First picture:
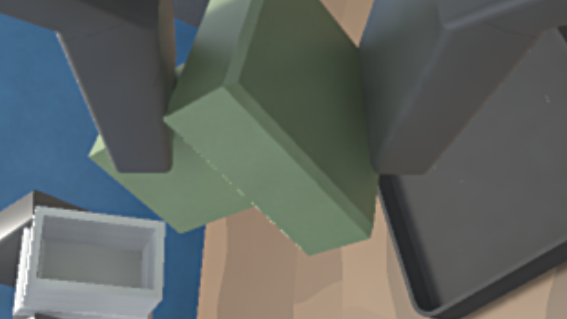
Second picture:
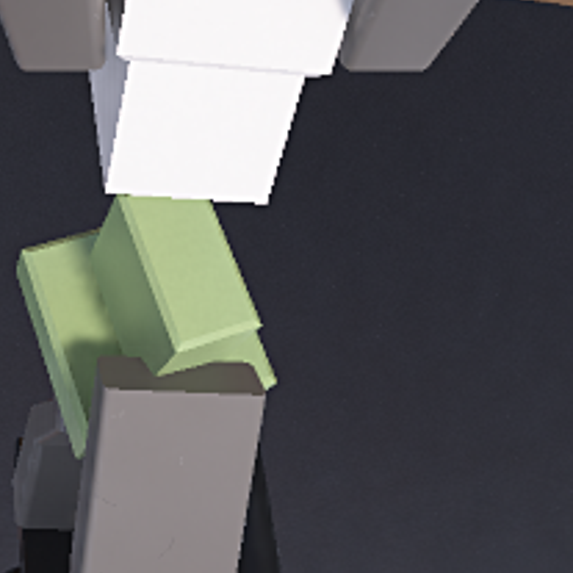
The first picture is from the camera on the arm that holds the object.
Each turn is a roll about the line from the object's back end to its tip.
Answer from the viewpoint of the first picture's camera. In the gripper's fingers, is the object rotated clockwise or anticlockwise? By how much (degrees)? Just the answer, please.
clockwise, 19°
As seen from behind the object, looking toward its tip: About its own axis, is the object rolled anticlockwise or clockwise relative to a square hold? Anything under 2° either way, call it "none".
clockwise
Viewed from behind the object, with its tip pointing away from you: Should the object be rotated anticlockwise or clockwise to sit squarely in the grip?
anticlockwise
